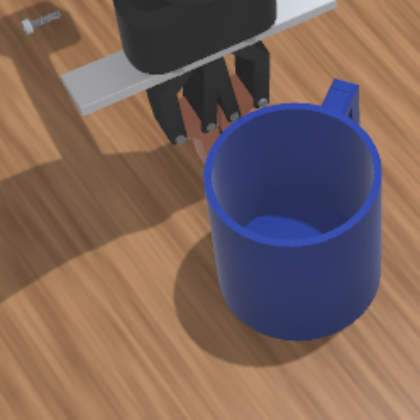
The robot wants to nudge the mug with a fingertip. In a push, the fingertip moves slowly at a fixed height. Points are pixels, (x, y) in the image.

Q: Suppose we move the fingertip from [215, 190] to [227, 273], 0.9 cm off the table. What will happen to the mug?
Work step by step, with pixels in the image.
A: In the image, it goes mostly down.
The center of mass is at [302, 220]. Projected to the push's height, it's at [304, 249].
The push's line passes left of the center of mass.
Pushing down, left of the center of mass, turns it counterclockwise.
Answer: It slides, and turns counterclockwise by about 25° (seen from above).
